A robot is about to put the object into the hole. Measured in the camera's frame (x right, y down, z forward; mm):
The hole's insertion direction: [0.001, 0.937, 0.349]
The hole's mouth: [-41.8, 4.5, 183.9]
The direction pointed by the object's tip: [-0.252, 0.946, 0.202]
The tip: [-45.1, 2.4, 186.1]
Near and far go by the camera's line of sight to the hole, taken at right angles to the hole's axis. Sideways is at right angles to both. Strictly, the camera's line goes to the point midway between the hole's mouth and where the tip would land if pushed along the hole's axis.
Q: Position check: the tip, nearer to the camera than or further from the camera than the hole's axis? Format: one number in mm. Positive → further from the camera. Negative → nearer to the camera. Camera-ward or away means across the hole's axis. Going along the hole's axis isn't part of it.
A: 3.5

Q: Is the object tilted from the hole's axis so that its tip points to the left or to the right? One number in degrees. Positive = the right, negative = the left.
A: -16

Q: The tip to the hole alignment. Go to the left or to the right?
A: Right

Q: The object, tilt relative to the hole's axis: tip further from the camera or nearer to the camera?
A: Nearer
